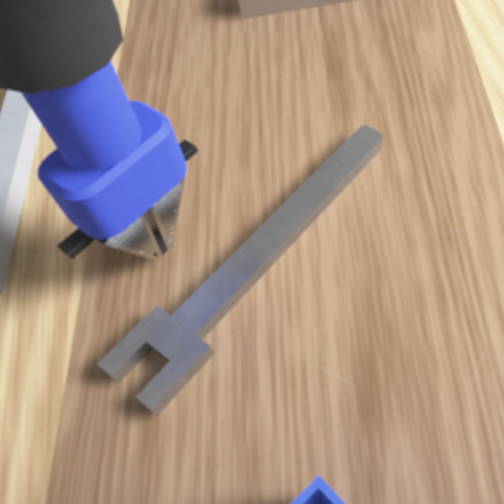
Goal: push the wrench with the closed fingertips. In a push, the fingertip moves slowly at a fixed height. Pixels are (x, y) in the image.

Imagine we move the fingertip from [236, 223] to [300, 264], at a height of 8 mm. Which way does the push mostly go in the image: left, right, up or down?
right

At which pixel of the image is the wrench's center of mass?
[256, 256]

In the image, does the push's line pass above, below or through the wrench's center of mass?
Above it

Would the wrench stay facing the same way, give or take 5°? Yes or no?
No
